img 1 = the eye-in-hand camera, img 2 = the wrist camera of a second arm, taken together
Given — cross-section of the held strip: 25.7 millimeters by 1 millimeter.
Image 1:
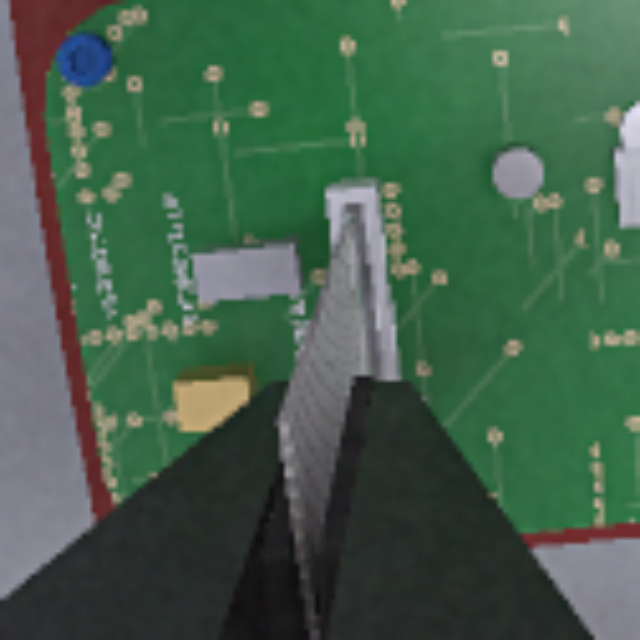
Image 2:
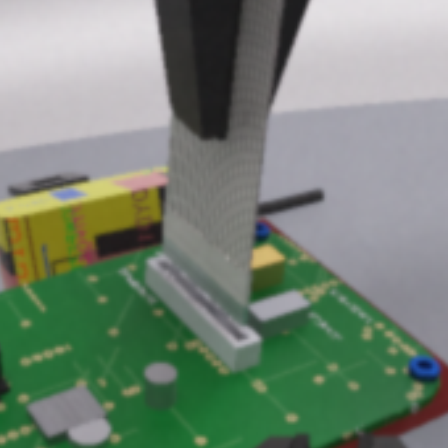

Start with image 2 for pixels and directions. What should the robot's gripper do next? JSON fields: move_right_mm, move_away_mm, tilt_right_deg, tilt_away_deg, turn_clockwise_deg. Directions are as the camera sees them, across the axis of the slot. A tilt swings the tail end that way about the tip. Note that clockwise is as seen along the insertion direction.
{"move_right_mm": -0.2, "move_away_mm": -0.2, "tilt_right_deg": 0, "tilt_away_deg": 0, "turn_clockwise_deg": 0}
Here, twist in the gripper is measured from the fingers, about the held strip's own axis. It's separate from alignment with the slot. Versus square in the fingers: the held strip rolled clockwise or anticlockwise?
anticlockwise
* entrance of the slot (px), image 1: x=367, y=334
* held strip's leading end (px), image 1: x=364, y=340
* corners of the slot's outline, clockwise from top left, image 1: x=343, y=205, x=362, y=203, x=391, y=457, x=373, y=458
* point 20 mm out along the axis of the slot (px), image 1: x=355, y=398
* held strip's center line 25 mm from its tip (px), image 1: x=348, y=427
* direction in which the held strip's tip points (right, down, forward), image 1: [0.00, -0.29, 0.96]
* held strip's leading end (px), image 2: x=202, y=287
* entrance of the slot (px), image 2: x=200, y=297
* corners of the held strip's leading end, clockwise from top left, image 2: x=162, y=253, x=167, y=252, x=246, y=325, x=241, y=327
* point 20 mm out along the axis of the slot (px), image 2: x=208, y=193
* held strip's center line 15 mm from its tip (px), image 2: x=207, y=209
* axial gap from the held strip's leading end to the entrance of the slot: 2 mm
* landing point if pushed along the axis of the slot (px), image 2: x=201, y=296
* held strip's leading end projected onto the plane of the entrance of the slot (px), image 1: x=365, y=335
